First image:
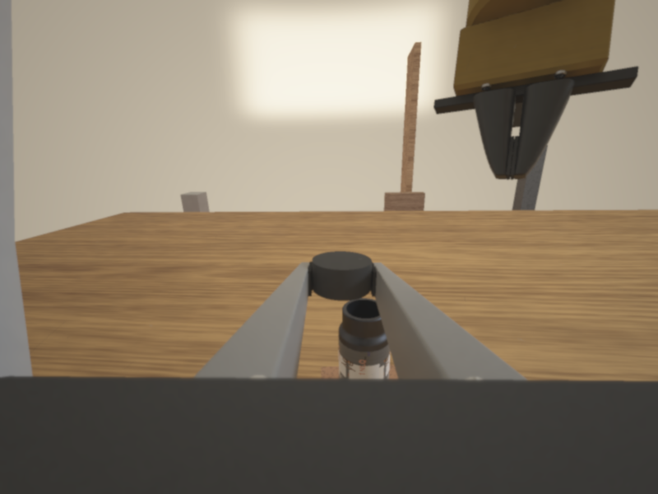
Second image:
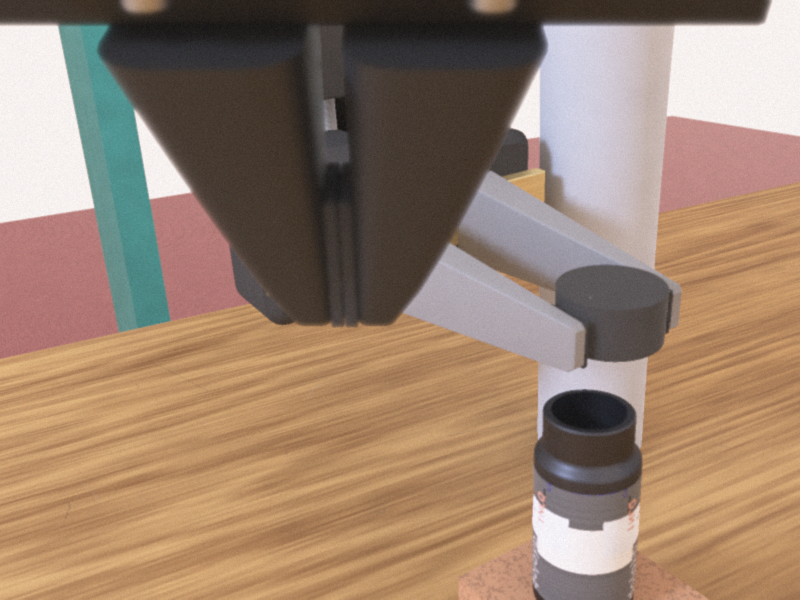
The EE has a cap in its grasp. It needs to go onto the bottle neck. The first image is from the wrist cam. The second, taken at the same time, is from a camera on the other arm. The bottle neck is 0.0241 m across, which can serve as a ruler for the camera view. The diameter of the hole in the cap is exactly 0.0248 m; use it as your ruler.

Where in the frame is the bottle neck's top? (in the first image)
(364, 308)

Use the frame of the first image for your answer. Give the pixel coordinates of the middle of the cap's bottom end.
(341, 288)

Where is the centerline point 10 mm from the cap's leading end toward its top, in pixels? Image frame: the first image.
(341, 269)

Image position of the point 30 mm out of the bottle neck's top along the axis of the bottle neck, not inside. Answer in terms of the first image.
(365, 255)

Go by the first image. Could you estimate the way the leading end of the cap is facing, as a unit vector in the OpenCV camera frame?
[-0.01, 0.96, 0.27]

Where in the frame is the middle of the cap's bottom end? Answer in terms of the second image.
(608, 336)

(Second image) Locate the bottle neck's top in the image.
(589, 410)

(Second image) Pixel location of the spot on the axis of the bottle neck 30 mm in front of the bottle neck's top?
(593, 304)

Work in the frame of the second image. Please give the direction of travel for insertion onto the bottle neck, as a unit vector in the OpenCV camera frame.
[0.05, 0.93, 0.37]

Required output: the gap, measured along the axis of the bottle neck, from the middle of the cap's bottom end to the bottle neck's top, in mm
15.5

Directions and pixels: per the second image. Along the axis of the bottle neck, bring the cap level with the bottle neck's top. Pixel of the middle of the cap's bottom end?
(605, 387)

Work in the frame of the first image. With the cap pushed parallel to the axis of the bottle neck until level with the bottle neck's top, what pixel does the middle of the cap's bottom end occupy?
(341, 315)

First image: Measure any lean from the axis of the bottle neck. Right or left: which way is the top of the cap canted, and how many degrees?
Right, 2 degrees

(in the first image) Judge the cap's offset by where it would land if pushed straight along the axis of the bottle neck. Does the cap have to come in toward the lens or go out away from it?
out

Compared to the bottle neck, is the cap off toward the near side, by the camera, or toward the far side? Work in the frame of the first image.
Toward the near side, 7.2 mm.

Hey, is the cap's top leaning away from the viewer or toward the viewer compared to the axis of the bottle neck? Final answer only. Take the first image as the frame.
Away

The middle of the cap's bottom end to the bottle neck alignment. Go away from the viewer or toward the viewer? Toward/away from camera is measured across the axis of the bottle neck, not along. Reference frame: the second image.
Toward
